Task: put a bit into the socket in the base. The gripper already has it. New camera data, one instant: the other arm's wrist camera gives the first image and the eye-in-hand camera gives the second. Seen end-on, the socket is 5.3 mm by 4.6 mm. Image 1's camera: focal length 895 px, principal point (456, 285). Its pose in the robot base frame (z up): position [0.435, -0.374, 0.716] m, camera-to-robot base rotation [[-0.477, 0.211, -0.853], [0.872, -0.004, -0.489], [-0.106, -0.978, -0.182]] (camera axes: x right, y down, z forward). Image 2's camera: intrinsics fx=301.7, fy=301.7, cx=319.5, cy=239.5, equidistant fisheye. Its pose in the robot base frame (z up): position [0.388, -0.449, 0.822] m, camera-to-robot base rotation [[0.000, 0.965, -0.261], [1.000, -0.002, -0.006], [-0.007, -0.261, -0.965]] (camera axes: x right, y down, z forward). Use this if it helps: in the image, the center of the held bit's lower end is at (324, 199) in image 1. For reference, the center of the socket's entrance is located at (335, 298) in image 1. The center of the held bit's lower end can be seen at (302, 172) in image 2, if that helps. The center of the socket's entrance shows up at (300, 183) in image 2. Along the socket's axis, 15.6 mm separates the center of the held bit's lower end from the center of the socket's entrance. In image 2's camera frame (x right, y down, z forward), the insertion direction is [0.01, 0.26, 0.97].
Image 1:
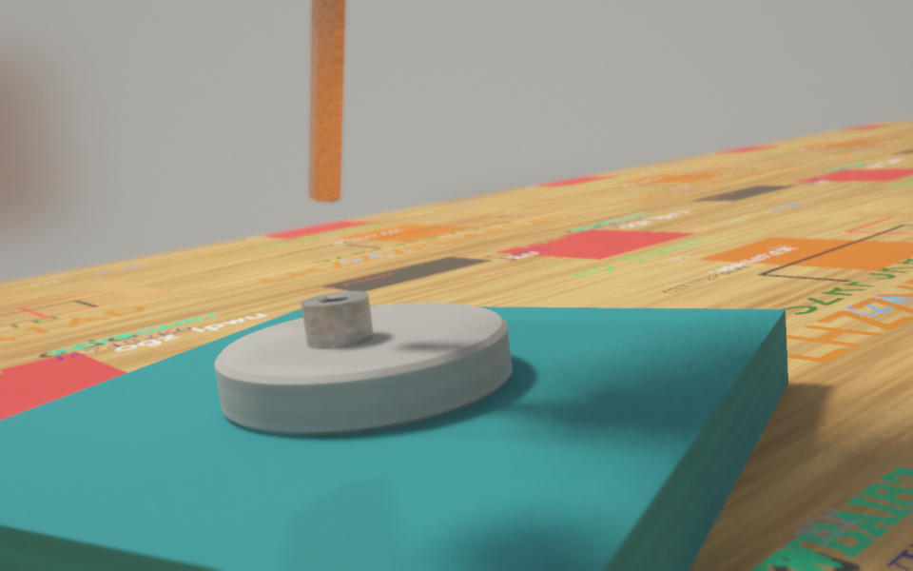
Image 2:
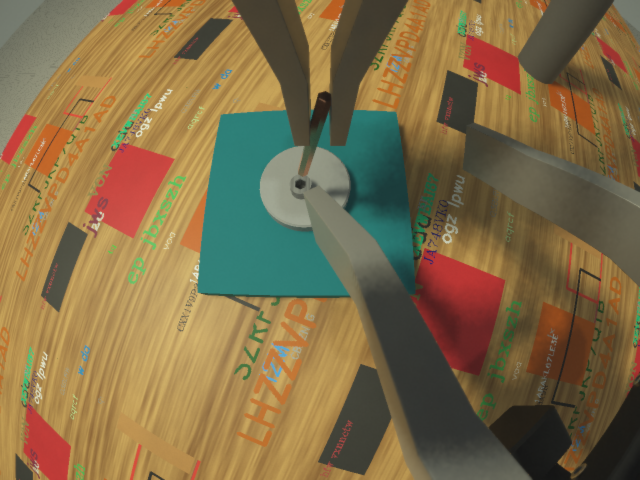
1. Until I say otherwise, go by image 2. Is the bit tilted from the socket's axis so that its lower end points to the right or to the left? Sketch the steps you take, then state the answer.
Lower end at (302, 172)
30 mm back along its center line: (314, 132)
If it were straight, that would be at (297, 132)
The difference has a component of 16.4 px to the right
At about 2.91 px/mm, that's 16.4 / 2.91 = 5.6 mm
Its upper end leans asin(5.6 / 30) = 11° that way, so its lower end points to the left
Answer: left
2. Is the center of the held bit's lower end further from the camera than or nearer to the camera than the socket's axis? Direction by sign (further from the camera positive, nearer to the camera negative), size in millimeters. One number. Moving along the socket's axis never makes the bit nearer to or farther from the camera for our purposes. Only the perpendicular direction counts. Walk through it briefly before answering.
Image 2: lower end at (302, 172), socket at (300, 183)
Image 1: lower end at (324, 199), socket at (335, 298)
Let g be the gap along the axis, d the offset away from image 2's camera, and s the offset to the right in image 2
s ≈ 1.7 mm
In image 2 it looks 4.8 mm out along the axis: 0.44 g + 0.9 d - 0.01 s = 4.8
In image 1 it looks 14.9 mm out along the axis: 0.98 g + 0.16 d - 0.09 s = 14.9
Solving: g = 15.7 mm, d = -2.3 mm
Answer: -2.3
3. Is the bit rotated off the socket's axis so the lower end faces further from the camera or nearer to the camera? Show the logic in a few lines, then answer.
Lower end at (302, 172)
30 mm back along its center line: (314, 132)
If it were straight, that would be at (297, 132)
The difference has a component of 2.1 px nearer to the camera
At about 2.32 px/mm, that's 2.1 / 2.32 = 0.9 mm
Its upper end leans asin(0.9 / 30) = 2° that way, so its lower end points further from the camera
Answer: further
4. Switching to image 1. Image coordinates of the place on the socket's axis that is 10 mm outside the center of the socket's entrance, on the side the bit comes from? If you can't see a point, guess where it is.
(326, 235)
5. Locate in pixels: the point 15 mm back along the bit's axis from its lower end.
(326, 98)
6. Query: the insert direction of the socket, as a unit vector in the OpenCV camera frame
[0.11, 0.98, 0.18]
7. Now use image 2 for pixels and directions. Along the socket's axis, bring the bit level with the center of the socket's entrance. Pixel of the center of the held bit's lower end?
(304, 187)
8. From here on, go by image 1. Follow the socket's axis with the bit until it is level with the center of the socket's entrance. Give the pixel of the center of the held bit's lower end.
(338, 301)
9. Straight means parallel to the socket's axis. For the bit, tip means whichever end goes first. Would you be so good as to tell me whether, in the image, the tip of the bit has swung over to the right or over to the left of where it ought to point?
It has swung 9° over to the left.
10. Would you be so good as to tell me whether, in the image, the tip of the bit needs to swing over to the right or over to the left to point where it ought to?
It needs to swing 9° over to the right.
